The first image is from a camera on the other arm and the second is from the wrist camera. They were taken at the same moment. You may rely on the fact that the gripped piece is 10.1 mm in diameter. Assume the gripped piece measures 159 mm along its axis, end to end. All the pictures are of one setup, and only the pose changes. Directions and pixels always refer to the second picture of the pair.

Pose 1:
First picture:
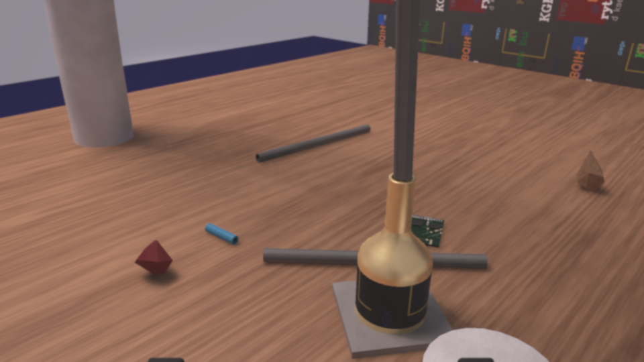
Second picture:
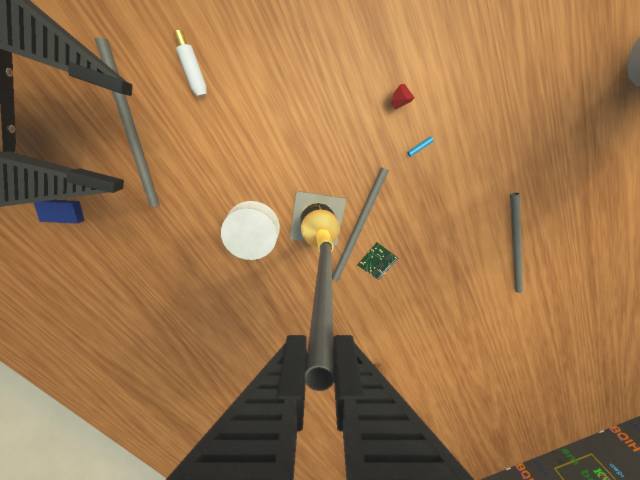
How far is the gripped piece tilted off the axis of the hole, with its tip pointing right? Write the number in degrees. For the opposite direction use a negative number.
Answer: +5

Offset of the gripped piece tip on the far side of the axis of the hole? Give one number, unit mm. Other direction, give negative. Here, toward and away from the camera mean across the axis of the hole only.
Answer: -0.1

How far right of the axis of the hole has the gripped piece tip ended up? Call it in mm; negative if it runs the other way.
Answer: -0.4
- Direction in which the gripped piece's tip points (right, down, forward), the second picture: [0.04, -0.24, 0.97]

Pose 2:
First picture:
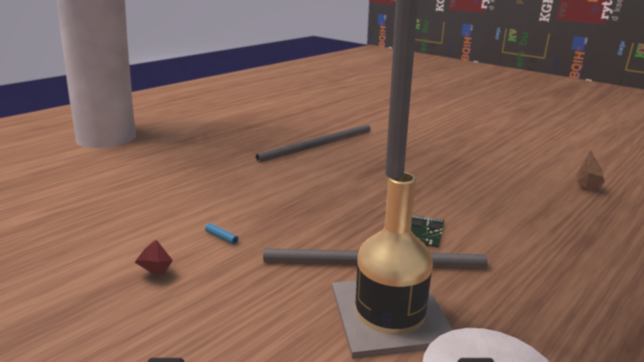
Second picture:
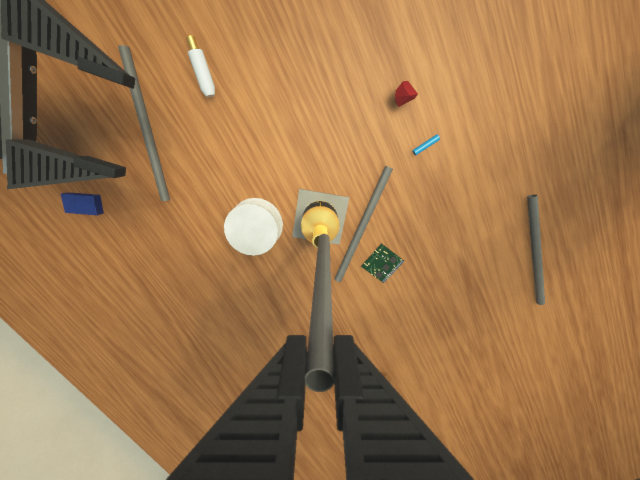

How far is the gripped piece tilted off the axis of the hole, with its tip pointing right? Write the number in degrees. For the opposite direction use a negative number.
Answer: +1

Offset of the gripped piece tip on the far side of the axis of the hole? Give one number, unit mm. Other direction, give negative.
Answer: -2.7

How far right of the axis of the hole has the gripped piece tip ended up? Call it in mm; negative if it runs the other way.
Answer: +3.7
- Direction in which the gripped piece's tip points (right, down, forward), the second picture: [0.03, -0.30, 0.95]

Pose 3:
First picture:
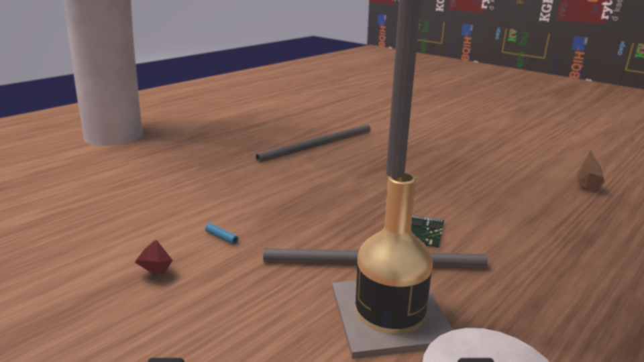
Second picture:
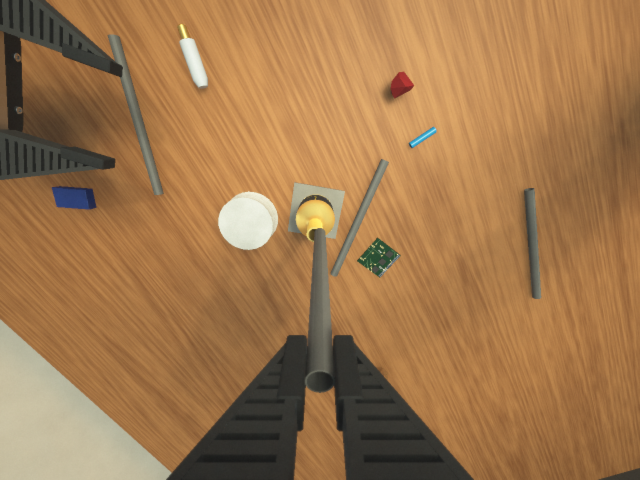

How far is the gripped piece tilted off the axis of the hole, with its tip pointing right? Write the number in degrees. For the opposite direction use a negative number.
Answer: 0

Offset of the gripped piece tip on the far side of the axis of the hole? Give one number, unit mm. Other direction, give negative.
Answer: -1.7

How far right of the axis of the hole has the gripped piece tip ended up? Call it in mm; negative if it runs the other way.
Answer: +4.9
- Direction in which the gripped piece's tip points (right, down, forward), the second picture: [0.00, -0.34, 0.94]
